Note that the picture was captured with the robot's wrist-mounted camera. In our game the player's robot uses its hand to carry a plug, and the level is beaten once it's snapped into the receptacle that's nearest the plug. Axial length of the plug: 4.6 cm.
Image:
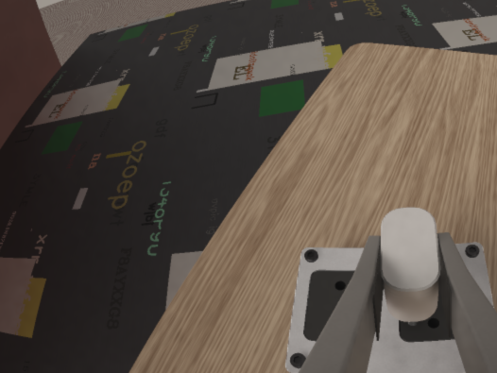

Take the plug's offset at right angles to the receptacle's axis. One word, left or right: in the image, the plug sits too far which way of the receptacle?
left
